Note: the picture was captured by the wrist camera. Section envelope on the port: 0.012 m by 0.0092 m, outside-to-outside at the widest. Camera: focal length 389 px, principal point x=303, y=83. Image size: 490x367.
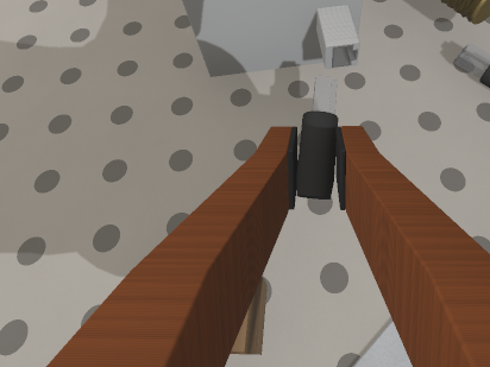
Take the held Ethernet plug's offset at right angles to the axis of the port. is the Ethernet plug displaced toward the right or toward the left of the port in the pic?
toward the left

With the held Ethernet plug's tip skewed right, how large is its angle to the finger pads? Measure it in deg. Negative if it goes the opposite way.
5

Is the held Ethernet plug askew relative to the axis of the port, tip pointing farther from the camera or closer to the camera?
Closer

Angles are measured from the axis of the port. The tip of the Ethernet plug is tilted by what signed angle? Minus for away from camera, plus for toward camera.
+13°
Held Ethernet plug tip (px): x=323, y=80
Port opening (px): x=342, y=56
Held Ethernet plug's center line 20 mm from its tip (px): x=319, y=128
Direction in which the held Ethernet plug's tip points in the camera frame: [0.10, -0.94, 0.34]
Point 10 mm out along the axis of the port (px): x=347, y=75
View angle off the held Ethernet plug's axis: 70°
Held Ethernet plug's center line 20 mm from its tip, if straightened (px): x=332, y=123
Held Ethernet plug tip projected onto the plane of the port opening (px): x=319, y=60
